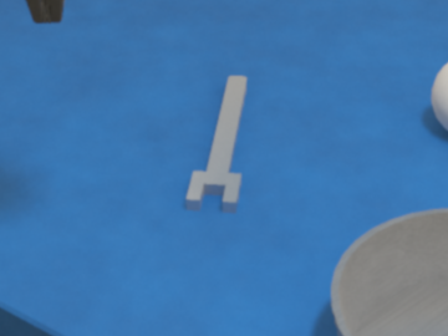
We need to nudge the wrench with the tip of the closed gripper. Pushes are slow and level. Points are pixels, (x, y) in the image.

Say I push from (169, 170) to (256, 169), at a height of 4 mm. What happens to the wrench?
It slides, and turns counterclockwise by about 25° (seen from above).
